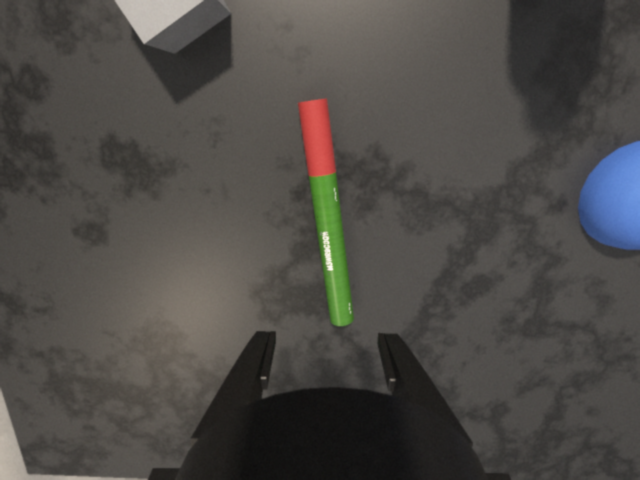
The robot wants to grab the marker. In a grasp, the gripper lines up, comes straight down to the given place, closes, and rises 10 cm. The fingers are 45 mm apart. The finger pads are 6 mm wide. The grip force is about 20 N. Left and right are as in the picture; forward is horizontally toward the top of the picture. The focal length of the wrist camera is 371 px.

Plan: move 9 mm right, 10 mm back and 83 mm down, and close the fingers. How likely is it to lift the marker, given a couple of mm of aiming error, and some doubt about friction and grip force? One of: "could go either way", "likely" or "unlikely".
likely

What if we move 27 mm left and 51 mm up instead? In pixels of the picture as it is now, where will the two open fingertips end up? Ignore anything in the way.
(171, 431) and (313, 433)

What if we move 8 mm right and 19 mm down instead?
(297, 312) and (388, 314)

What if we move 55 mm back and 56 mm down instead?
(289, 356) and (360, 357)

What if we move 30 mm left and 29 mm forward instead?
(200, 276) and (308, 278)

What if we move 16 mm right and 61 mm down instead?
(314, 274) and (389, 276)

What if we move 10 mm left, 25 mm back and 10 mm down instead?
(260, 365) and (351, 367)

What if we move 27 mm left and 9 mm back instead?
(217, 353) and (316, 354)

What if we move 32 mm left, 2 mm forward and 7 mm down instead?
(209, 322) and (306, 324)
